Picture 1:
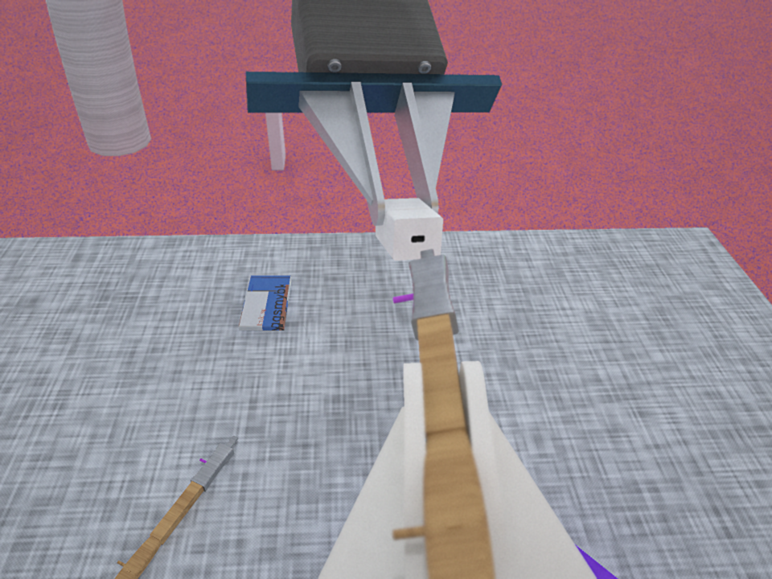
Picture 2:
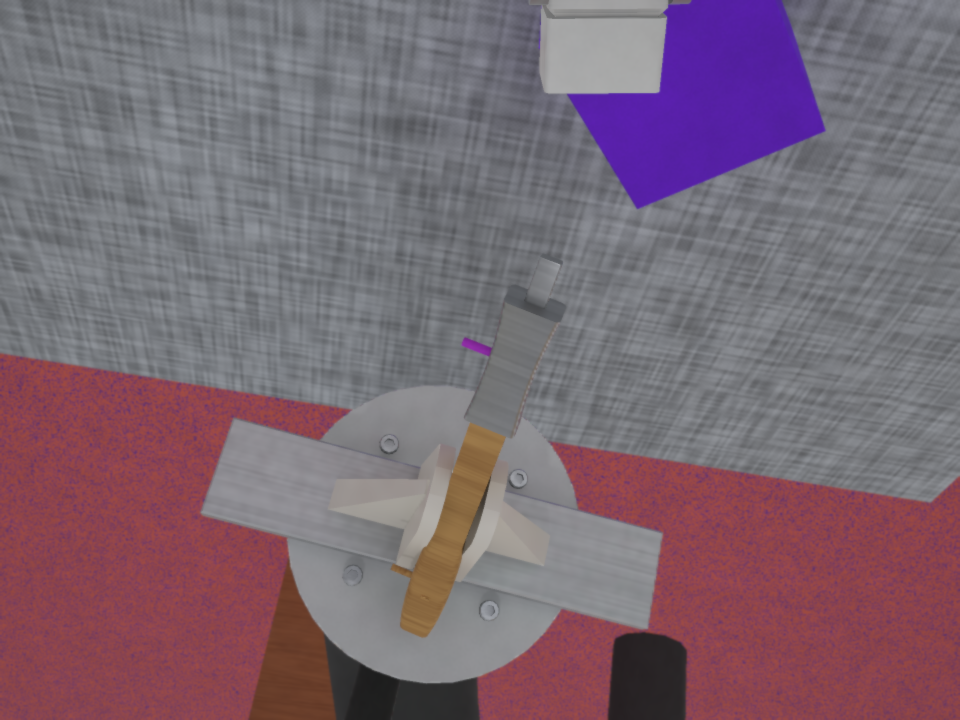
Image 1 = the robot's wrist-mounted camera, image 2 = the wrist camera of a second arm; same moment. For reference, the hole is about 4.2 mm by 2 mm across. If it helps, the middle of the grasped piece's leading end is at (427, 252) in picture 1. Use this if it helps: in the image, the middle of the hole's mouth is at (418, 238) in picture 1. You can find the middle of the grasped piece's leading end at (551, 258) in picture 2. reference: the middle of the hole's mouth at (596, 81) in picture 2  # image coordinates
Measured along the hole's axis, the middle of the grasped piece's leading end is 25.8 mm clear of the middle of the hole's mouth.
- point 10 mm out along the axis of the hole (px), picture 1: (428, 249)
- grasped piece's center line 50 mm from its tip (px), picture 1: (439, 368)
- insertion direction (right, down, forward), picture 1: [-0.24, -0.39, 0.89]
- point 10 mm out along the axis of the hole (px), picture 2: (592, 148)
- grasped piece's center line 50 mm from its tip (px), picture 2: (472, 472)
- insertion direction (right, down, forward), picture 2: [-0.01, -0.85, -0.52]
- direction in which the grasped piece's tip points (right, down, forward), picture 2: [0.25, -0.75, -0.62]
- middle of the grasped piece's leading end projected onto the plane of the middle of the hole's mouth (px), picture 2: (559, 90)
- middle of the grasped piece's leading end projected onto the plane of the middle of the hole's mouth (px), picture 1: (401, 224)

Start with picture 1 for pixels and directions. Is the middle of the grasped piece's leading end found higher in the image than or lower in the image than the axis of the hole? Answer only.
higher

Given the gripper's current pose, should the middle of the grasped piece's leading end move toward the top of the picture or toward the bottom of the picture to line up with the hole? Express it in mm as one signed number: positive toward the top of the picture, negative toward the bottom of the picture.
-5.3

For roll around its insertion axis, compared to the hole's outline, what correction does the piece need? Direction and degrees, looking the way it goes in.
Clockwise 16°

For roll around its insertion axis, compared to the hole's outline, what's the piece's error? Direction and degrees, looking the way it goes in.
Counterclockwise 16°

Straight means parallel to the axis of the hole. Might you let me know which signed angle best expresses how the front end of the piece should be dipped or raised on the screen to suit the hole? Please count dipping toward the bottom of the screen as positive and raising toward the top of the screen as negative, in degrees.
+7°

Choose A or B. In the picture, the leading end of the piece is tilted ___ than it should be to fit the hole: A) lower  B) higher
B

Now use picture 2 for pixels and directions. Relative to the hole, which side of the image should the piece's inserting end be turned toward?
Left

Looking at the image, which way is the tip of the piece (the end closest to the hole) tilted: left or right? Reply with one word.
right
